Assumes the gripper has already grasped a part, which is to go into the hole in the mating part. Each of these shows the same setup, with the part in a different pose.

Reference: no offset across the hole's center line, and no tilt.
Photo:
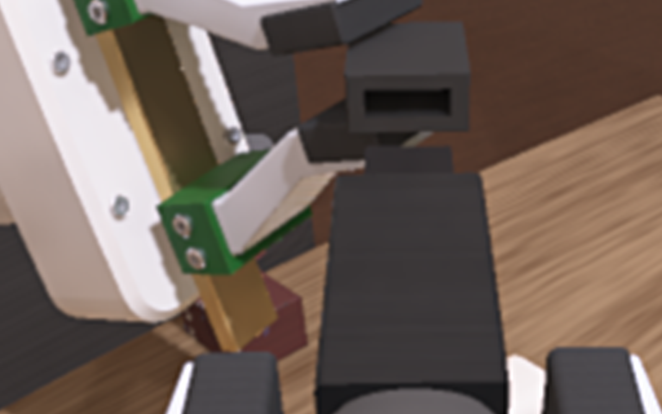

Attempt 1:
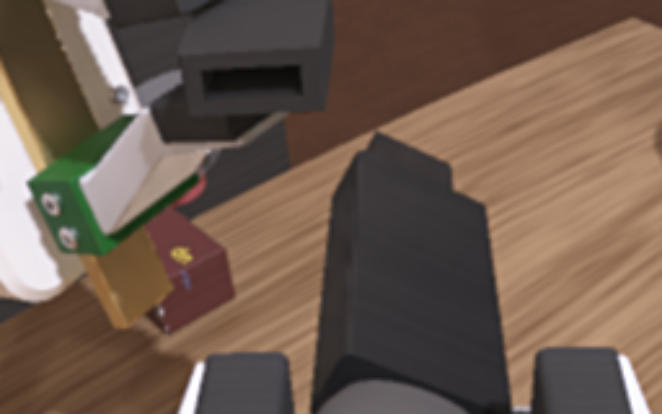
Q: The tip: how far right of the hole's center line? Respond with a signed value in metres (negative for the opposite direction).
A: +0.0233
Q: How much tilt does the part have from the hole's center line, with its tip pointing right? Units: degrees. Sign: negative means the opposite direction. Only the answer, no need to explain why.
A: 0
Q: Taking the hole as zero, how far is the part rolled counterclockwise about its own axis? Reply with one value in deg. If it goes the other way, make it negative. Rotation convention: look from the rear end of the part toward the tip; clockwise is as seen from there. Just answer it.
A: -28
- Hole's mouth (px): (251, 82)
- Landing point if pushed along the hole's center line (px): (408, 153)

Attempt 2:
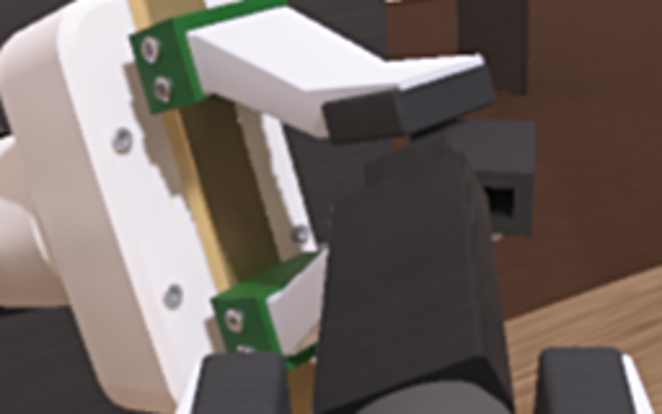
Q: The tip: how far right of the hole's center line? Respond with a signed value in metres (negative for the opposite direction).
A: -0.0100
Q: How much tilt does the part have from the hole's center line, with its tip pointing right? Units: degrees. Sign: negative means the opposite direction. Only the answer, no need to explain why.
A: -8
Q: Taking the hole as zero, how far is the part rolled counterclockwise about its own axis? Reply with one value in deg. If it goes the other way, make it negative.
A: +25
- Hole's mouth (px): (467, 201)
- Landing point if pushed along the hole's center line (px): (410, 149)

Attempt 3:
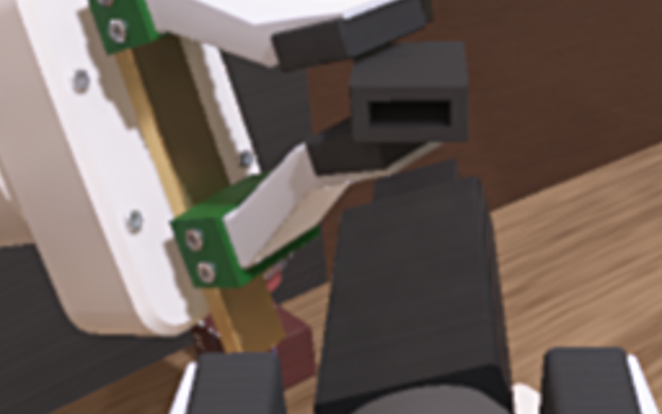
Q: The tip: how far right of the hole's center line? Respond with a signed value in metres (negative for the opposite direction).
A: +0.0016
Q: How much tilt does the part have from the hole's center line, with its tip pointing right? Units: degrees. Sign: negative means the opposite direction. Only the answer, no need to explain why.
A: 0
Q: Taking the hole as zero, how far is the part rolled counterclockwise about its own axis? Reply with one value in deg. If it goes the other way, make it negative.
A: +16
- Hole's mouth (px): (409, 113)
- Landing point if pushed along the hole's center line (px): (418, 114)

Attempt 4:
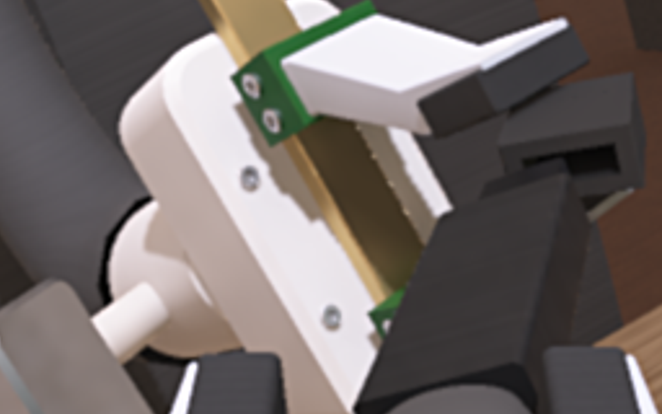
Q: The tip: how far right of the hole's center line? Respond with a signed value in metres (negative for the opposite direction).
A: -0.0057
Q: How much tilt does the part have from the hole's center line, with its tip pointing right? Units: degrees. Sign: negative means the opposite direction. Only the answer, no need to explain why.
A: +1
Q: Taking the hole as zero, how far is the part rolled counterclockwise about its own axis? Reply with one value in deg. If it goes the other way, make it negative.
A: +9
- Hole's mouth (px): (571, 166)
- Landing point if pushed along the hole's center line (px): (529, 173)

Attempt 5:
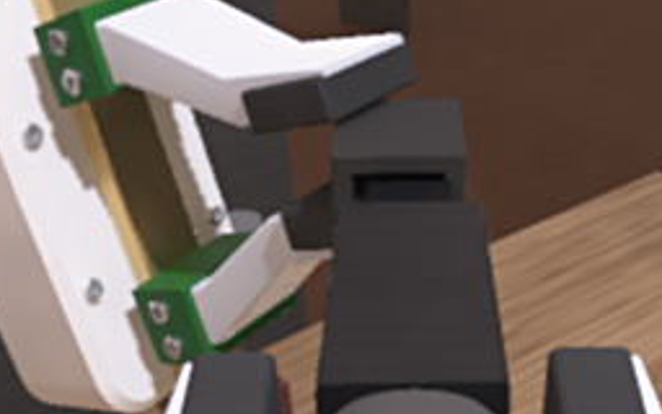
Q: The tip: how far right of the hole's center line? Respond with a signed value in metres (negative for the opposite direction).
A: +0.0017
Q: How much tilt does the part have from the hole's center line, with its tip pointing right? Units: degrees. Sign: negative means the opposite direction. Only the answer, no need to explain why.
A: 0
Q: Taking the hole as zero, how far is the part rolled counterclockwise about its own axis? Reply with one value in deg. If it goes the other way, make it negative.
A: +1
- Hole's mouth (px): (398, 187)
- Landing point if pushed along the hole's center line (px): (410, 190)

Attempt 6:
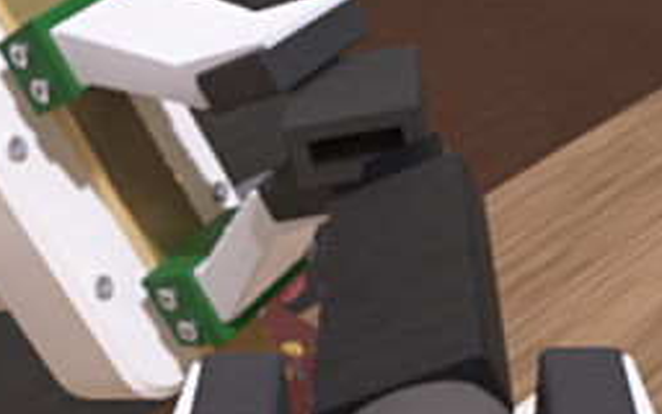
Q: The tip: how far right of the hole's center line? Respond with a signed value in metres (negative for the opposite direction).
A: +0.0071
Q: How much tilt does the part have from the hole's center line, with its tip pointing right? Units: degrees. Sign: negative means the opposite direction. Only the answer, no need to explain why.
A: 0
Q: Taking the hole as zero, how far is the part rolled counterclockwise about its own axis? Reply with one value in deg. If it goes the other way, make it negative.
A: +15
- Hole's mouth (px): (356, 148)
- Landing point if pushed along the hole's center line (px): (405, 154)
